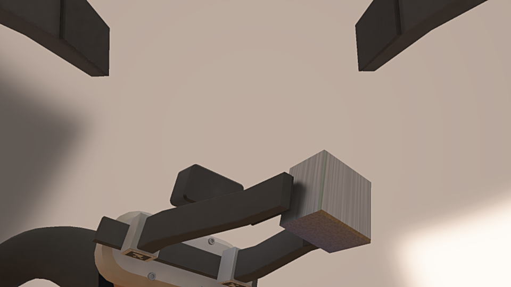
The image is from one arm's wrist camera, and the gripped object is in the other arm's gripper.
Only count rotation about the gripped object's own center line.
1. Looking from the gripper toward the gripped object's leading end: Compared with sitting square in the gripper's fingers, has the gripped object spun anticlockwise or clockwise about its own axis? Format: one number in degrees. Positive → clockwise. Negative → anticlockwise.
-5.6
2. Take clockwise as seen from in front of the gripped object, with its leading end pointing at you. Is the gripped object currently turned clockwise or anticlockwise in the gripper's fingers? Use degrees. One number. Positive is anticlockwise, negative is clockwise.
-5.6
